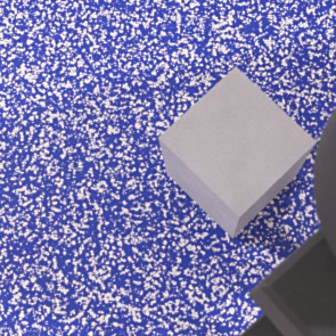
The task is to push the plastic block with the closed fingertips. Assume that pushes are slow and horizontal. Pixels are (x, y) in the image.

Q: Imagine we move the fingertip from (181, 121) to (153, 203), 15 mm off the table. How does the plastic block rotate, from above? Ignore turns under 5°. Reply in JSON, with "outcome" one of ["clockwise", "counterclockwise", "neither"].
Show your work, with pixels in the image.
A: In the image, it goes mostly down.
The center of mass is at (233, 159). Projected to the push's height, it's at (232, 166).
The push's line passes left of the center of mass.
Pushing down, left of the center of mass, turns it counterclockwise.
Answer: {"outcome": "counterclockwise"}
